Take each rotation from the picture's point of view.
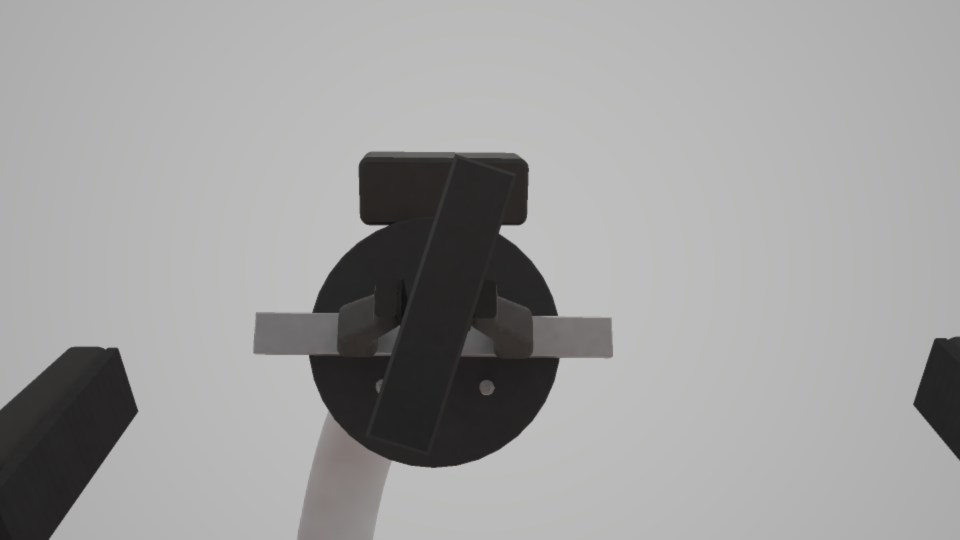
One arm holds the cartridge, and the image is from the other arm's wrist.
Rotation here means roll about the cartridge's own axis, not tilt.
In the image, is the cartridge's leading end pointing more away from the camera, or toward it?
toward
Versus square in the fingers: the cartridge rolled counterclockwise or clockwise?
clockwise
